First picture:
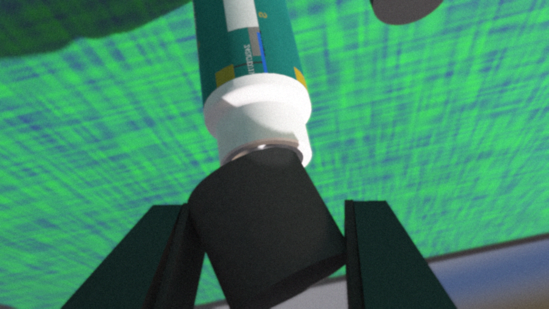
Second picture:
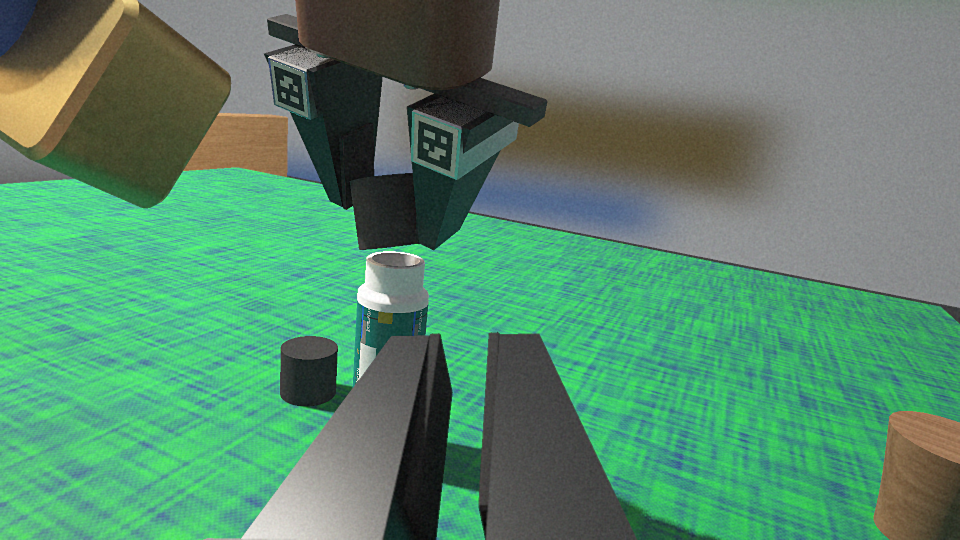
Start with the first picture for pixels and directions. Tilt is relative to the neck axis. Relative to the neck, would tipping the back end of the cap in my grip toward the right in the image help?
No
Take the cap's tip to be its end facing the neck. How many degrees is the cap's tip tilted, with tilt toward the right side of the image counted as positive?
-17°
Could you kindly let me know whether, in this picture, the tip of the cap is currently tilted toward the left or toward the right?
The tip is tilted toward the left.
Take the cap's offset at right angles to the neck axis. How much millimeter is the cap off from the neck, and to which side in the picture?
6 mm to the left
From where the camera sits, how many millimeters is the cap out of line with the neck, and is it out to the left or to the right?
6 mm, to the left
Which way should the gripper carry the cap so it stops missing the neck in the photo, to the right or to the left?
It should carry it to the right.
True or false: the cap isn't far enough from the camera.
True
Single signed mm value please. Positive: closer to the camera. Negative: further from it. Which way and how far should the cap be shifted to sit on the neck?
-8
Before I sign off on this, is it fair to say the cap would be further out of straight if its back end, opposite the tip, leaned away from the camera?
Yes
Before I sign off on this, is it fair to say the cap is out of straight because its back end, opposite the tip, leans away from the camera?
Yes
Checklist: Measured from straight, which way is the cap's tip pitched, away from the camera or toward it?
The tip is pitched 3° toward the camera.
